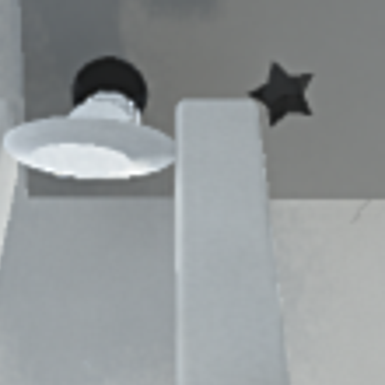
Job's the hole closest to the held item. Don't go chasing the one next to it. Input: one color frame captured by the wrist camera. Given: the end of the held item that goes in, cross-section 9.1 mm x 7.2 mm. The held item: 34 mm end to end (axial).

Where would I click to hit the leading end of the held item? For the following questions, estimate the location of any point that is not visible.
(108, 125)
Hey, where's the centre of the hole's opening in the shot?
(109, 93)
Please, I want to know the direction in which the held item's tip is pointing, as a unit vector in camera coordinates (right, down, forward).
[0.03, -0.11, 0.99]
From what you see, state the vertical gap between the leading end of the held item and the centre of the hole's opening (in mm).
3
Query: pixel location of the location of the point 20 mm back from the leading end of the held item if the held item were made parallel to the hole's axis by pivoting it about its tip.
(97, 172)
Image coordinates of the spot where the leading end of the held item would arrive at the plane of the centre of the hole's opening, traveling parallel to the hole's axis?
(109, 119)
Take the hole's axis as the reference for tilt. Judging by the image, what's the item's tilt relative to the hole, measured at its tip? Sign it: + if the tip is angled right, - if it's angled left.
4°
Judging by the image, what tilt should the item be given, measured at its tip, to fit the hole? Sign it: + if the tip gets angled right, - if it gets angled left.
-4°
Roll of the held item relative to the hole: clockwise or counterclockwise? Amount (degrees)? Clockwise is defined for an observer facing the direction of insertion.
4° clockwise
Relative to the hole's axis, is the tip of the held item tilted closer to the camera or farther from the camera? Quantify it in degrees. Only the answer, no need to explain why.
10° farther
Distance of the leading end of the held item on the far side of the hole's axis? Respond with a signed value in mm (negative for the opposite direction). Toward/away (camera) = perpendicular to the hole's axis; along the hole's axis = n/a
+4
